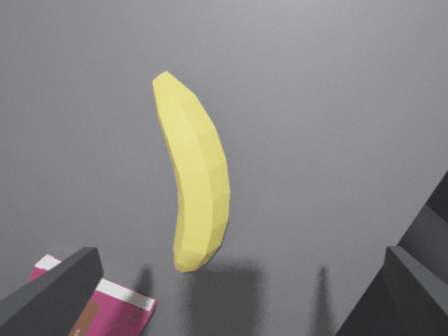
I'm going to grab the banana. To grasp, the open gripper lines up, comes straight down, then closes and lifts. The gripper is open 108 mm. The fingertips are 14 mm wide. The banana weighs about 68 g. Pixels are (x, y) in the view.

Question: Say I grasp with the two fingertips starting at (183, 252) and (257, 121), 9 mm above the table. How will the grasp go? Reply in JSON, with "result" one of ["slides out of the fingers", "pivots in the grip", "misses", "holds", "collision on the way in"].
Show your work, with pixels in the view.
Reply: Way in: a finger hits the banana at (186, 267).
Answer: {"result": "collision on the way in"}
